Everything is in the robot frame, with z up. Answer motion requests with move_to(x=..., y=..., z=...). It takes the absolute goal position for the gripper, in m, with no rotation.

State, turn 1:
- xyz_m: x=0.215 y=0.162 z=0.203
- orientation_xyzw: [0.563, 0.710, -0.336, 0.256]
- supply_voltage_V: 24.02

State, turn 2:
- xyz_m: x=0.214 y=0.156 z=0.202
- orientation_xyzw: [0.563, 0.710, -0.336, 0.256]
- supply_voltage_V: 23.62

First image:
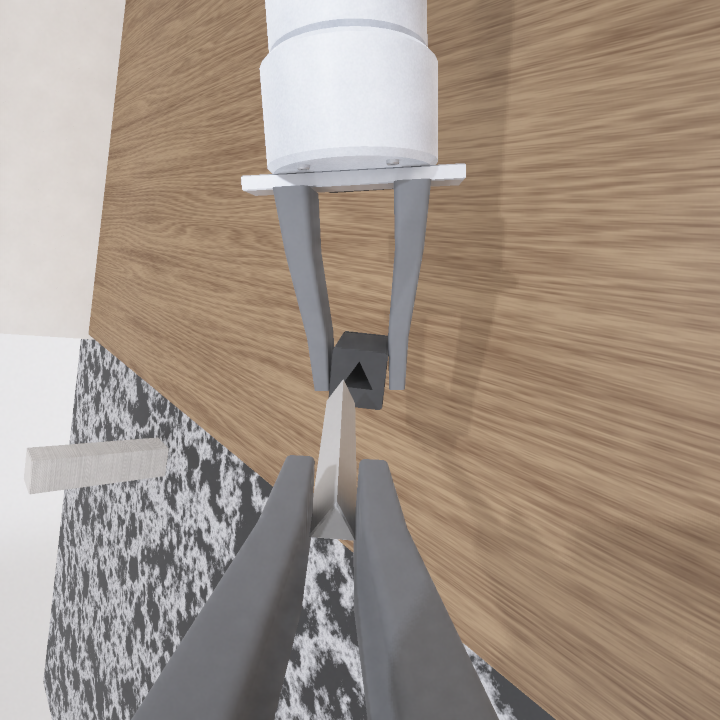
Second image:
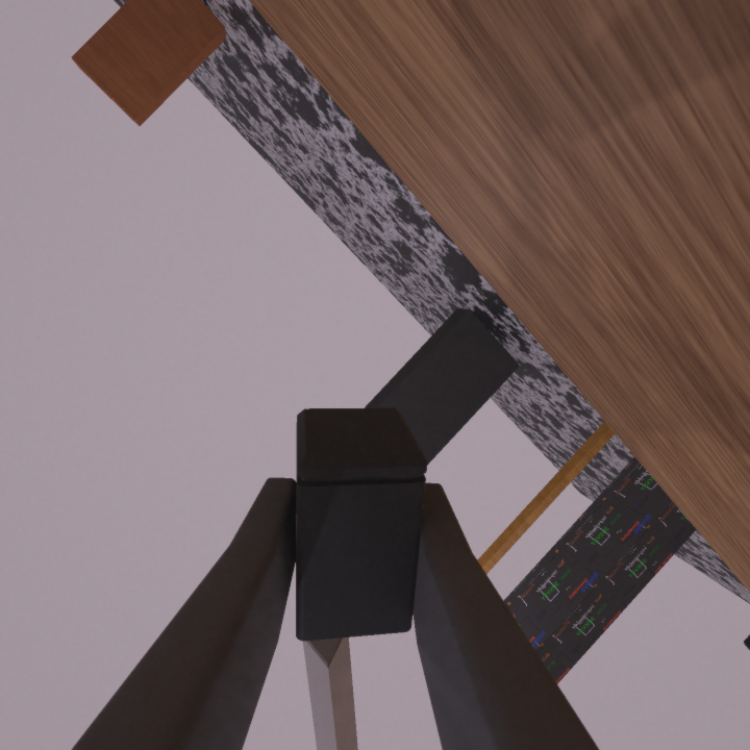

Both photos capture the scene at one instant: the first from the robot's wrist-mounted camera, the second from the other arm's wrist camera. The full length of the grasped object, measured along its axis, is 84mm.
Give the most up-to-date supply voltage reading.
23.62 V
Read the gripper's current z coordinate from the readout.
0.202
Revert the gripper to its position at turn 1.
move_to(x=0.215, y=0.162, z=0.203)
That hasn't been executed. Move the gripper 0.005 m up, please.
move_to(x=0.214, y=0.156, z=0.207)
